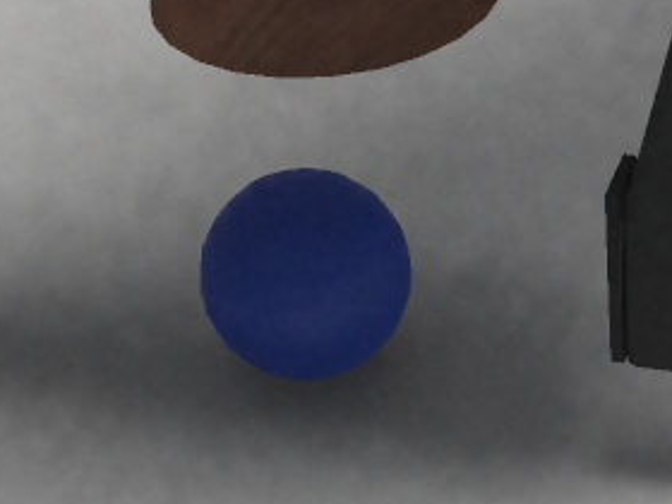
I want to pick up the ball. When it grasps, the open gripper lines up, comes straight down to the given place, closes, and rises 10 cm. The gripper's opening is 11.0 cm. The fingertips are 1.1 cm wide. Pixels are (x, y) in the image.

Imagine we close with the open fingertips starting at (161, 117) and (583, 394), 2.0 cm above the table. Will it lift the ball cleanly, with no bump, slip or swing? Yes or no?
Yes
